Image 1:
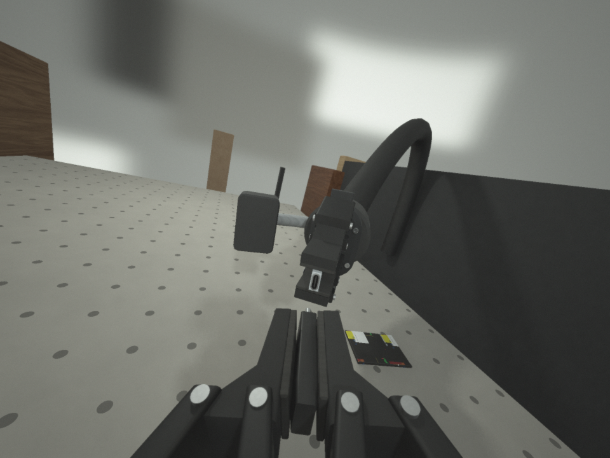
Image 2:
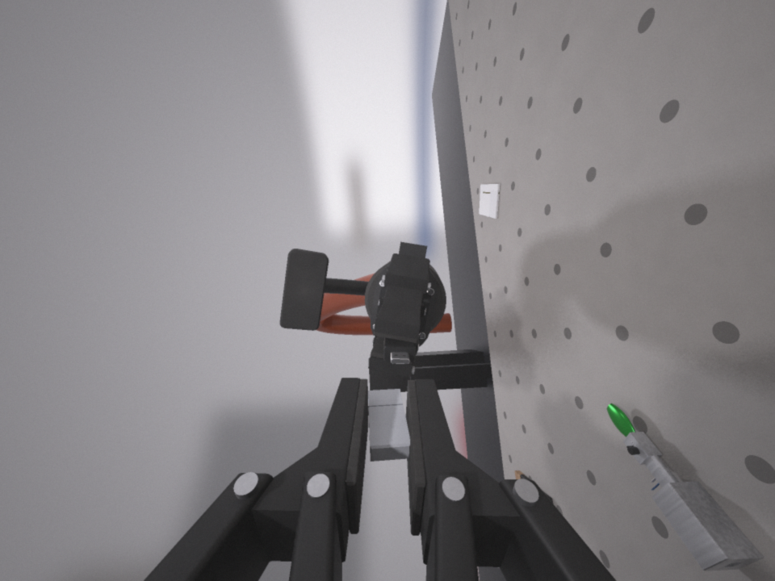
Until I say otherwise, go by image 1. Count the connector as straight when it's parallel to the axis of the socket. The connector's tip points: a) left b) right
a
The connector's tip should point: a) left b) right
b
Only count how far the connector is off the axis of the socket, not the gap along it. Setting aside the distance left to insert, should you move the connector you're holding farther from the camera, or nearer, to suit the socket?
Nearer
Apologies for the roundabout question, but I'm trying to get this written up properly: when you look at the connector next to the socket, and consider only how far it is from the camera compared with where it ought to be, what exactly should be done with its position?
Move it closer to the camera
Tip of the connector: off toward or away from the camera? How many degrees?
Toward, 6°
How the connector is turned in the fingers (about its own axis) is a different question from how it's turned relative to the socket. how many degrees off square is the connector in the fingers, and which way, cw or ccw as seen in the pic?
7° cw
